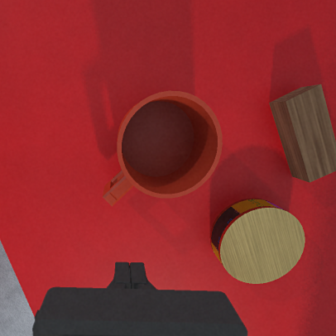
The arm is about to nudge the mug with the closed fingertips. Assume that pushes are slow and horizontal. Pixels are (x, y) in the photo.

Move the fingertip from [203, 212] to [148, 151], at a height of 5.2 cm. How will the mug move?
It slides, and turns clockwise by about 30° (seen from above).
